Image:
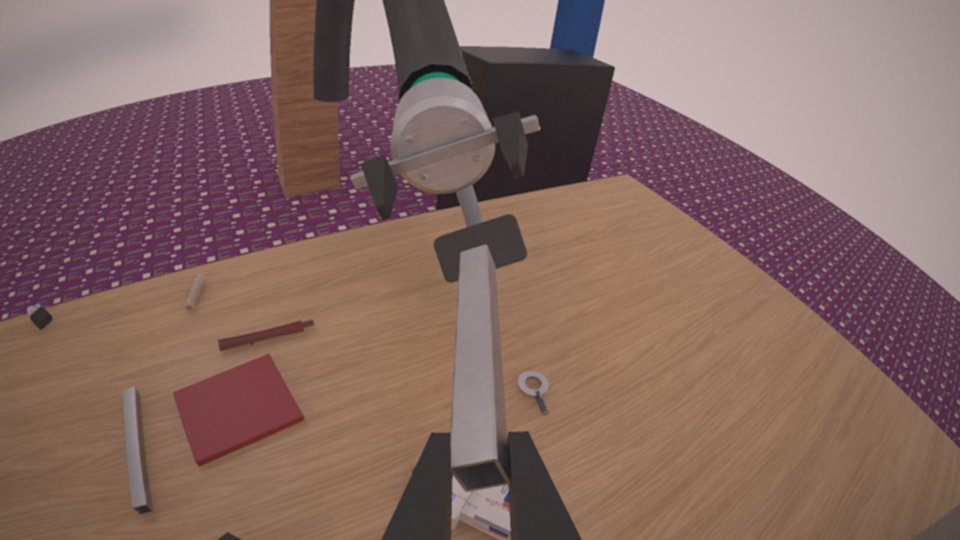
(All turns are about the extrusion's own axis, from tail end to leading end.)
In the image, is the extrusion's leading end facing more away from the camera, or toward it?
Away
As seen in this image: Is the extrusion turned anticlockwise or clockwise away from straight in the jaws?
Anticlockwise
